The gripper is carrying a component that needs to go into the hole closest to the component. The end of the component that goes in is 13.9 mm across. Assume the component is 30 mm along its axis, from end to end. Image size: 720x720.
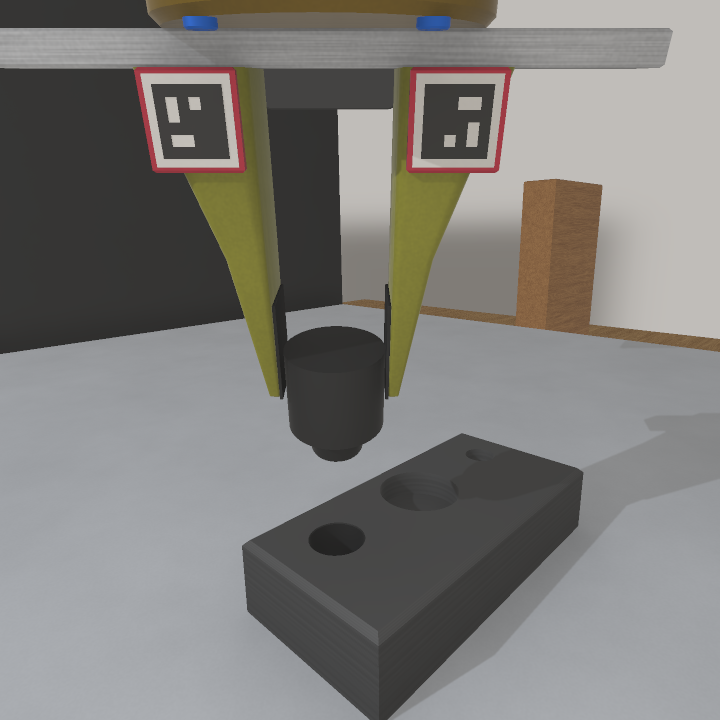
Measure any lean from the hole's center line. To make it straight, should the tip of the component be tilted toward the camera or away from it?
The tip should be tilted 15° toward the camera.
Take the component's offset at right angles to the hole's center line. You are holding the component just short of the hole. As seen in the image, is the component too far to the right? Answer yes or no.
Yes
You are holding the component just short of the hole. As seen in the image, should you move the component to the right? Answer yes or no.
No
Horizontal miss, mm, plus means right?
1 mm
